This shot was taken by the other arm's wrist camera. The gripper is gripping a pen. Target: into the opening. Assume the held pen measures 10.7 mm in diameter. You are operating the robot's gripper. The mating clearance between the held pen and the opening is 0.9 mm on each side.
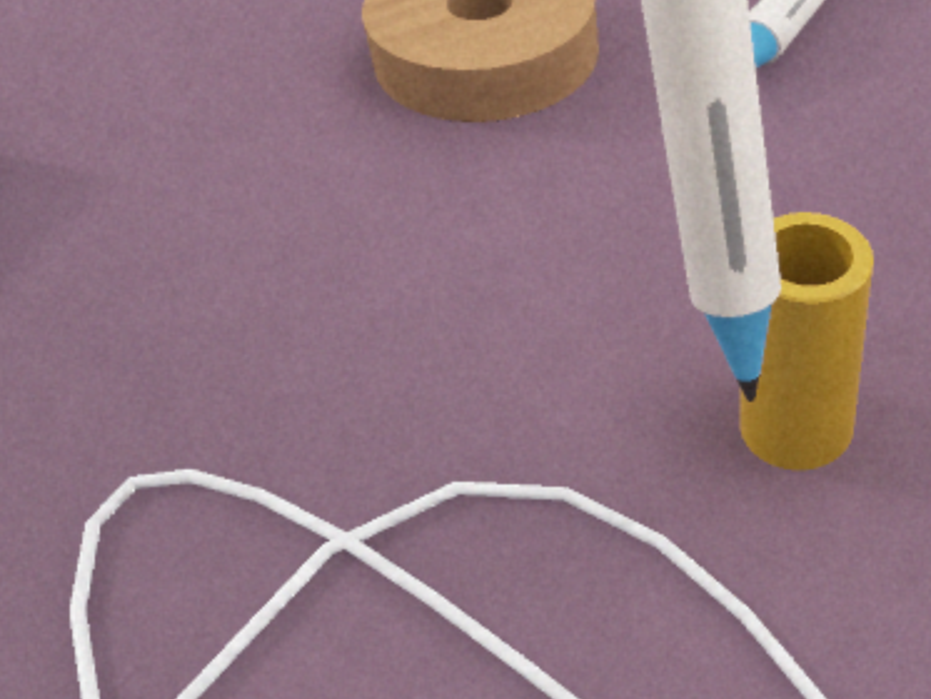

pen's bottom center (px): x=750, y=398
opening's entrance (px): x=808, y=254
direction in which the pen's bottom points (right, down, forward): [0.11, 0.83, 0.55]
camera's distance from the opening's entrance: 18.1 cm
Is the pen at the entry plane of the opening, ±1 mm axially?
yes
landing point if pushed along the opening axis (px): x=750, y=400
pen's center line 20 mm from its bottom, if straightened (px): x=754, y=284
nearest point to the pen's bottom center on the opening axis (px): x=808, y=252
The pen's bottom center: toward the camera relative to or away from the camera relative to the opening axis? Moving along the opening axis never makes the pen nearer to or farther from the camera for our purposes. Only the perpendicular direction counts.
toward
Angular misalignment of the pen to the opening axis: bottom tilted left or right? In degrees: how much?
8 degrees right
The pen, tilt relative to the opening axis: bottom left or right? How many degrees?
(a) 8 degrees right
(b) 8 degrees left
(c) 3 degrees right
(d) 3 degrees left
a
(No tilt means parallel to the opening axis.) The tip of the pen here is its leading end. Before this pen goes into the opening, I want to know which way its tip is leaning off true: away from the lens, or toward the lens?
Toward the lens
